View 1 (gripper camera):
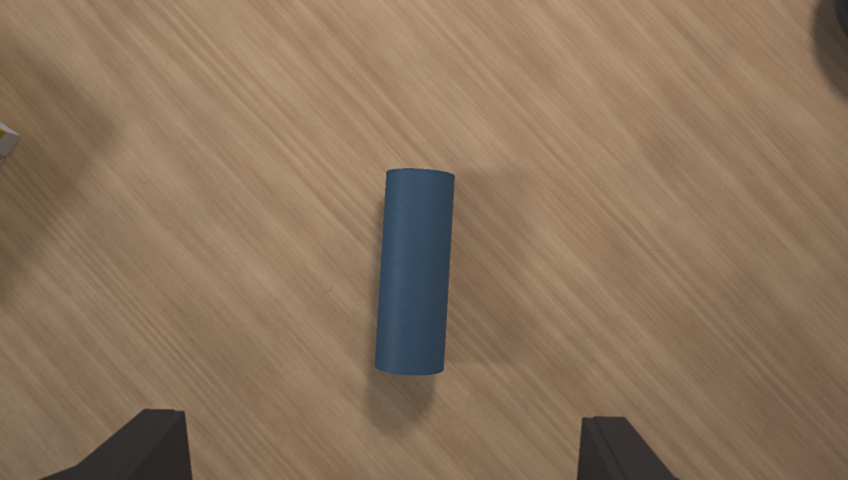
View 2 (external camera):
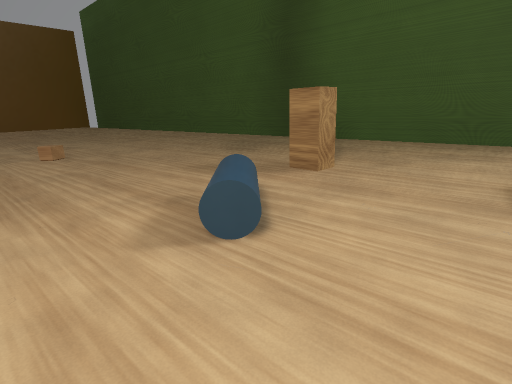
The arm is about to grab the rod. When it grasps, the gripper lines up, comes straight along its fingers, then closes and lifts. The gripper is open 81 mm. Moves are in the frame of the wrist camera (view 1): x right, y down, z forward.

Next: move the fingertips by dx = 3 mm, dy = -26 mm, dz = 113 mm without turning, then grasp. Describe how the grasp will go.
It slips out as the fingers close.

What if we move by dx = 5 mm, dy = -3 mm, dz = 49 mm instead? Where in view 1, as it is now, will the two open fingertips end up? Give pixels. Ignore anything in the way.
(279, 379) and (545, 383)

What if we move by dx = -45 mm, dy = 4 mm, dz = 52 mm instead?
(124, 398) and (383, 403)

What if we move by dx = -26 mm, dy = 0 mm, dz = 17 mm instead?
(114, 426) and (446, 431)

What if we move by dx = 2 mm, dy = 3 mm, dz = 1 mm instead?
(201, 468) and (583, 475)

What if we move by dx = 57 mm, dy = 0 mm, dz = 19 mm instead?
(456, 422) and (786, 428)
